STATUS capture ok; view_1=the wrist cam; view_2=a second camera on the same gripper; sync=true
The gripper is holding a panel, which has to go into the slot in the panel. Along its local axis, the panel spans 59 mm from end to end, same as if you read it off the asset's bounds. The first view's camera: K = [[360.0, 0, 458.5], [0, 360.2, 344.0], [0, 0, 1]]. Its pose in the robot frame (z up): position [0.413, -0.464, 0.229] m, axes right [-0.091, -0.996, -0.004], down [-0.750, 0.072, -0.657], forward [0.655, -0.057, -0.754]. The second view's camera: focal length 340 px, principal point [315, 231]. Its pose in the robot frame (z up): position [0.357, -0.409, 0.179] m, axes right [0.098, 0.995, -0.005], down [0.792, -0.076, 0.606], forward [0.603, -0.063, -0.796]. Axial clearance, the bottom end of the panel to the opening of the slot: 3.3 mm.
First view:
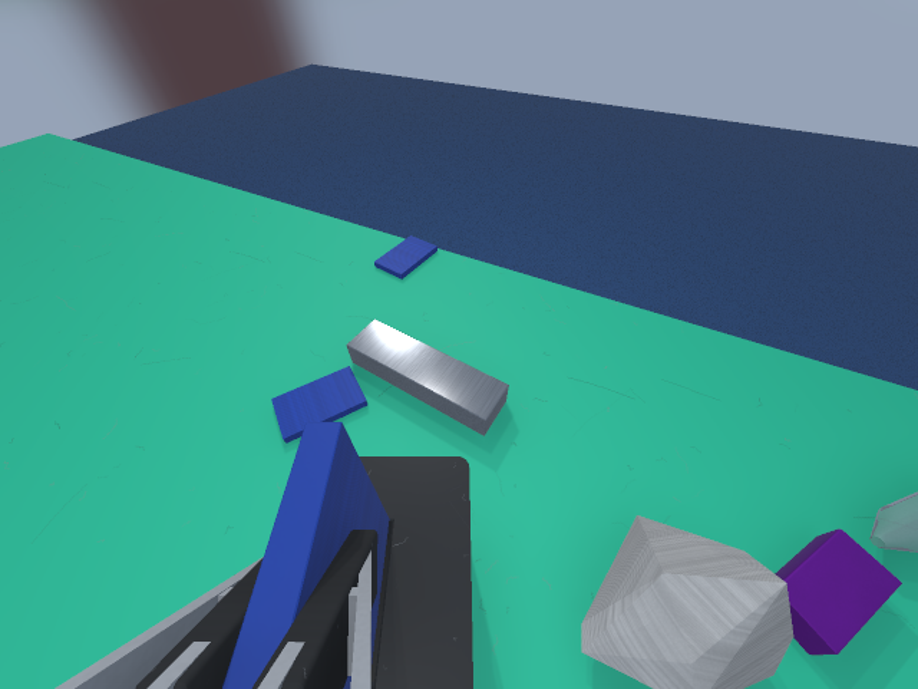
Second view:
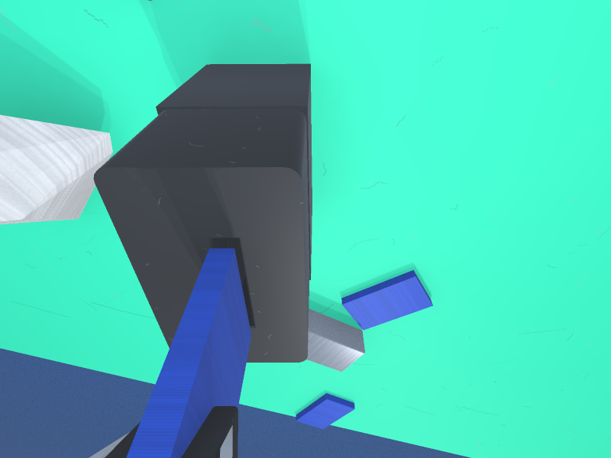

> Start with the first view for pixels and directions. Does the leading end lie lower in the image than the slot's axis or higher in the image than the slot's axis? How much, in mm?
lower, 0.1 mm

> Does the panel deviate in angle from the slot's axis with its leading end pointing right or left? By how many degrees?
0°

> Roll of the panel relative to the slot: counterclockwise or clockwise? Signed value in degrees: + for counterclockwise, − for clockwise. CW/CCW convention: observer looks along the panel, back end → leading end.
0

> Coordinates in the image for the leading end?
[368, 592]

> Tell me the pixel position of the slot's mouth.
[371, 593]

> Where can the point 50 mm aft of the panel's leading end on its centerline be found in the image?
[311, 548]

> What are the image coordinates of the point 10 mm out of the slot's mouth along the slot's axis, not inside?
[363, 588]

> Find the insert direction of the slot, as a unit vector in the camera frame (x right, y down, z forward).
[0.00, 0.66, 0.75]

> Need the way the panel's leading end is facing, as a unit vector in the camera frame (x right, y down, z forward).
[0.00, 0.66, 0.75]

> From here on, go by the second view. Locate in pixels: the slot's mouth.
[235, 288]

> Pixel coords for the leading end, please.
[233, 296]

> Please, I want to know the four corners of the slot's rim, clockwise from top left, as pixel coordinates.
[211, 238], [238, 238], [254, 327], [232, 327]

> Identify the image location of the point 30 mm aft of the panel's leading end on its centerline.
[205, 400]

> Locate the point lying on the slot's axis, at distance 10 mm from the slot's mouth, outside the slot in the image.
[228, 315]

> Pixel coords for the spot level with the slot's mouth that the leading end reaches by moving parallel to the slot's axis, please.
[235, 287]

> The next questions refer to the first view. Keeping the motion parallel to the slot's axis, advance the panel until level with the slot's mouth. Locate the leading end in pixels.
[370, 594]

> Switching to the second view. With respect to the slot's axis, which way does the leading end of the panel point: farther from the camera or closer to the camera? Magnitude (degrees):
0°

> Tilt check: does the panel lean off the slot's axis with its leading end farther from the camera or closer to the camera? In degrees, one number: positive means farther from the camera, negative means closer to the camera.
0
